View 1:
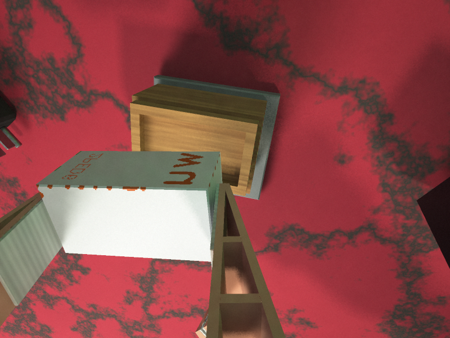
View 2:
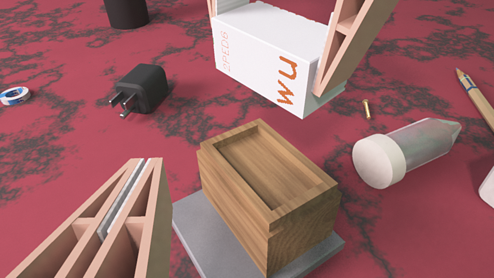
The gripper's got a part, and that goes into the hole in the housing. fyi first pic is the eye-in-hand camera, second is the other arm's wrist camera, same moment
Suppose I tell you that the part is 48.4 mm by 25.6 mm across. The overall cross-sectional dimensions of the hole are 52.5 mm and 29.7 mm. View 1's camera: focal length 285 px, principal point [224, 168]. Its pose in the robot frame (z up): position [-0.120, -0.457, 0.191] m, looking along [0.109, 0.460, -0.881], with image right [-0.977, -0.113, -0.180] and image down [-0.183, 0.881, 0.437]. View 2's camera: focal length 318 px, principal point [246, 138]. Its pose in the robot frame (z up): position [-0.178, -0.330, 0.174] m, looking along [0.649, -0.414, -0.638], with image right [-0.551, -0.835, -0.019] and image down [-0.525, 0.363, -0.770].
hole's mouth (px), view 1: [189, 151]
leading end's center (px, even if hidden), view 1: [155, 183]
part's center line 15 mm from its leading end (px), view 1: [138, 209]
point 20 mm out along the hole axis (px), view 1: [176, 169]
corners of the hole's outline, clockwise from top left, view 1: [139, 114], [246, 132], [237, 186], [140, 168]
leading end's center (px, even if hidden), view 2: [276, 79]
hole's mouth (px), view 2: [263, 161]
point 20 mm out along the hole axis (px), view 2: [264, 129]
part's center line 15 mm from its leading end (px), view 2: [278, 45]
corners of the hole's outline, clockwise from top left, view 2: [211, 144], [257, 124], [323, 181], [271, 211]
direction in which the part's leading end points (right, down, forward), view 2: [0.02, 0.73, 0.69]
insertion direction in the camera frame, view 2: [0.02, 0.77, 0.64]
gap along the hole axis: 44 mm
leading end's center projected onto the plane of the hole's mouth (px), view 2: [273, 156]
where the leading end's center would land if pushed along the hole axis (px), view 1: [190, 140]
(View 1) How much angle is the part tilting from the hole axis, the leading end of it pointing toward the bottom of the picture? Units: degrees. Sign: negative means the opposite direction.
-2.5
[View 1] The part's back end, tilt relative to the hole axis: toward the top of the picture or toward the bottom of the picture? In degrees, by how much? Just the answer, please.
2.5° down
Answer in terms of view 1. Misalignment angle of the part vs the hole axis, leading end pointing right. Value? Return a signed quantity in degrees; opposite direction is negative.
-2.9
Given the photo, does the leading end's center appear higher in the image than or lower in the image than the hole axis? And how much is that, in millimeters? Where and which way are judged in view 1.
6 mm higher
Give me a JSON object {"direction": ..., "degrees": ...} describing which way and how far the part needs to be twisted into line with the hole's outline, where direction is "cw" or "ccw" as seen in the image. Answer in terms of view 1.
{"direction": "cw", "degrees": 9.4}
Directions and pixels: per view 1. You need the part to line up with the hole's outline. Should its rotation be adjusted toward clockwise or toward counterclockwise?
It should be adjusted toward clockwise.
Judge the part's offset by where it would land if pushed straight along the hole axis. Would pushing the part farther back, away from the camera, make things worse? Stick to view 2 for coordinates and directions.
Yes
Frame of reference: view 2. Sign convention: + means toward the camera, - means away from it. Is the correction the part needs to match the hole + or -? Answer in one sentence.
The correction is +.
